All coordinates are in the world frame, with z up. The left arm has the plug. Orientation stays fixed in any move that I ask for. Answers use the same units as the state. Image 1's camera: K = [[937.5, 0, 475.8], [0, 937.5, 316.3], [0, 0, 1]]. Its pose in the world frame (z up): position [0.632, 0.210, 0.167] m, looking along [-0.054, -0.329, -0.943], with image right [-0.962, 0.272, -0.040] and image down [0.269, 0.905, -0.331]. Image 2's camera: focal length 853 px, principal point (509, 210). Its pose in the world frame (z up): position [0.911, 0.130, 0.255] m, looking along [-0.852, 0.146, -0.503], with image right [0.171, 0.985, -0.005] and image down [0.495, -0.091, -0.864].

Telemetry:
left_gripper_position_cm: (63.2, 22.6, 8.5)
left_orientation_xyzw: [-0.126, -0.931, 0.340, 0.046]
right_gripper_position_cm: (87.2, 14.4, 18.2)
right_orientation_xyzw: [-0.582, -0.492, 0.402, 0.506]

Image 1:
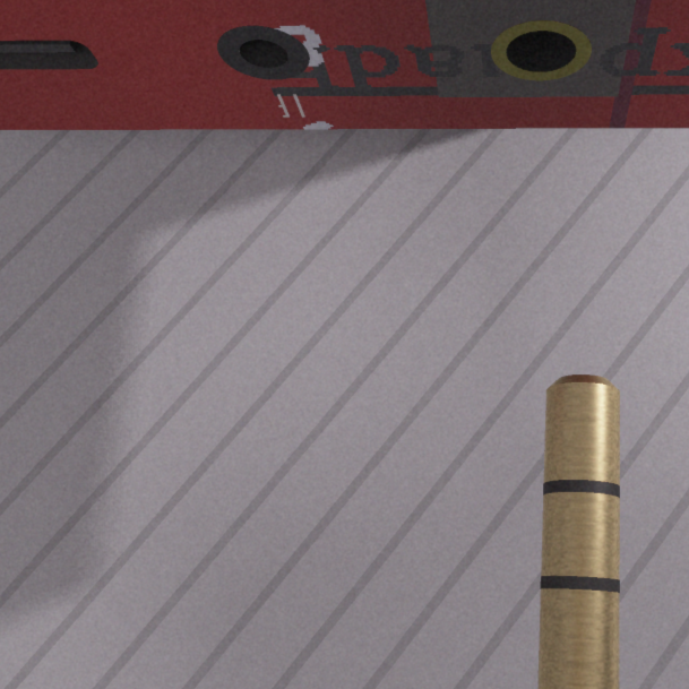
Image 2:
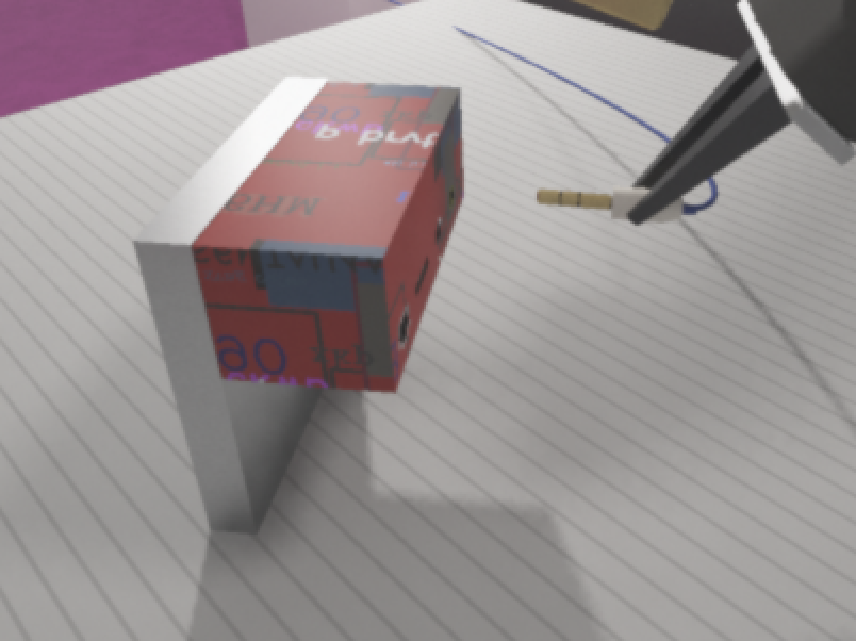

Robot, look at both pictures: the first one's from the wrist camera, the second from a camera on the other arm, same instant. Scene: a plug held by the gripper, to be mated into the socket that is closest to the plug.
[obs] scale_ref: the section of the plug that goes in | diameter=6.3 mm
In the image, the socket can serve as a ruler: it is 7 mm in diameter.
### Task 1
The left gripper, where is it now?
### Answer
(63.2, 22.6, 8.5)

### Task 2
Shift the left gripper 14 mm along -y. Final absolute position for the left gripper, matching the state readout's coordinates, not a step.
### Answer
(63.2, 21.2, 8.5)
